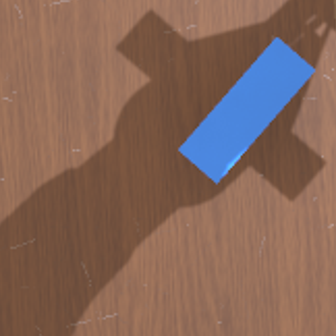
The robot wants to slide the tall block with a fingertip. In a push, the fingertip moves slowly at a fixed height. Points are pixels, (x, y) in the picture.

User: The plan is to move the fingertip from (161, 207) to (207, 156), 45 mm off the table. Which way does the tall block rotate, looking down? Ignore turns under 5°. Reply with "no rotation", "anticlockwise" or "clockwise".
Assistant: no rotation
